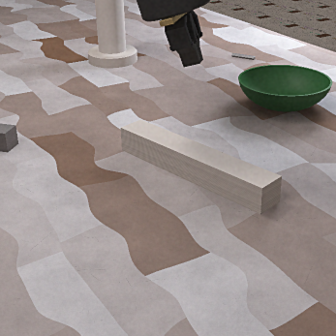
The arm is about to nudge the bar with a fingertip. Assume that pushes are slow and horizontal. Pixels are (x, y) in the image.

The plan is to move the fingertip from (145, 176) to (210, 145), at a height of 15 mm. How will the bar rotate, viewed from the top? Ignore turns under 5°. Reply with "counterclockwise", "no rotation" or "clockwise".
clockwise
